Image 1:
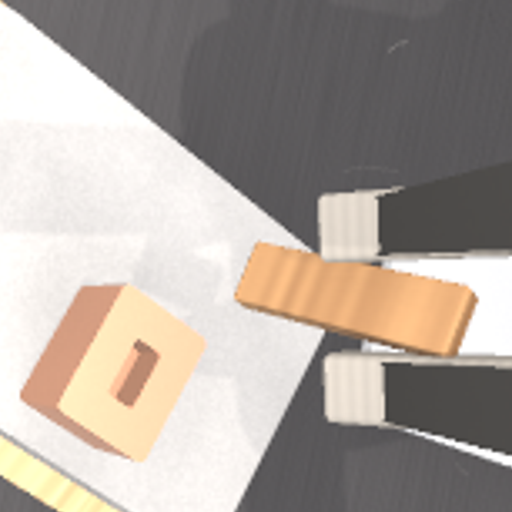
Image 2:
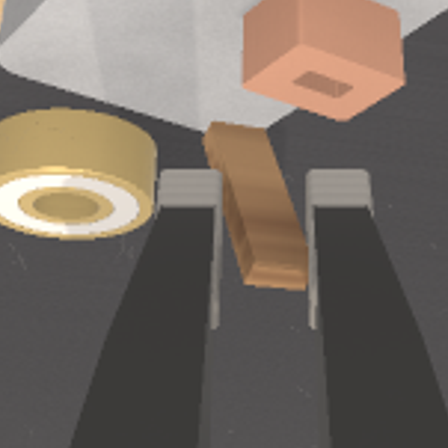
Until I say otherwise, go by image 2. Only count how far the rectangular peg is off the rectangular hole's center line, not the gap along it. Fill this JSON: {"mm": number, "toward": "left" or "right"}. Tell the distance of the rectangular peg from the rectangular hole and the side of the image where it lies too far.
{"mm": 13.8, "toward": "left"}

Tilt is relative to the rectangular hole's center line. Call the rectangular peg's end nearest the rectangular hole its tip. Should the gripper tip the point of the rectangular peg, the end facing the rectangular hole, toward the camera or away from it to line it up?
Toward the camera

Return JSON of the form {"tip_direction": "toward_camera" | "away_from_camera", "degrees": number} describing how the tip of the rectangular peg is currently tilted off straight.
{"tip_direction": "away_from_camera", "degrees": 21.0}

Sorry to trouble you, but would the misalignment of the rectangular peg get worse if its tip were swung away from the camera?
Yes

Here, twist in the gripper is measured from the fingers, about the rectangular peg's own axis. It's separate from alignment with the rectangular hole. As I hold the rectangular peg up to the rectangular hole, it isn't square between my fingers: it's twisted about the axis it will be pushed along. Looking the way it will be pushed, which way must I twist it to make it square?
Counterclockwise

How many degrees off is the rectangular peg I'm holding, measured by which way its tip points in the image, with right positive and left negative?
-14.2°

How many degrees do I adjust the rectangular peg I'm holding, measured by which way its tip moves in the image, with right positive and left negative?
14.2°

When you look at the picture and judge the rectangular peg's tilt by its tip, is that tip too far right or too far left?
The tip is too far left.

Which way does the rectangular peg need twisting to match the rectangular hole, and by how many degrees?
Clockwise, 9.6°

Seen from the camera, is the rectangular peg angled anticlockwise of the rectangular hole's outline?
Yes

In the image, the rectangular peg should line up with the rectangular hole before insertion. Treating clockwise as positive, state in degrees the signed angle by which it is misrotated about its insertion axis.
-9.6°

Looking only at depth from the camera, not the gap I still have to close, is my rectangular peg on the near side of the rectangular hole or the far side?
It's on the near side.

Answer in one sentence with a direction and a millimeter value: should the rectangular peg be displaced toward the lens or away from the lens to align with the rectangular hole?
It should be displaced 10.3 mm away from the lens.
